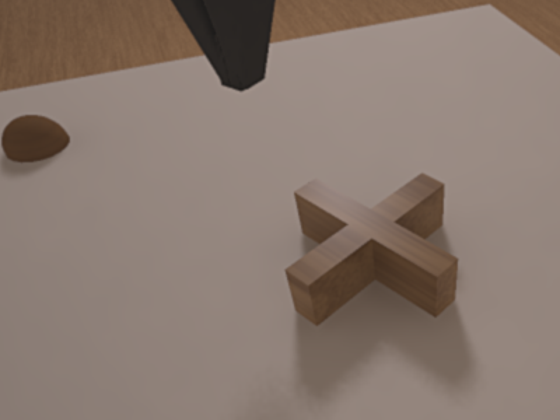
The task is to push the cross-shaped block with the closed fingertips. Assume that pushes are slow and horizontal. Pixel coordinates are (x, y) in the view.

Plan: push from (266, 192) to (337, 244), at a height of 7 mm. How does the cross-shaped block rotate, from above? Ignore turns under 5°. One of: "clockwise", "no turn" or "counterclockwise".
counterclockwise
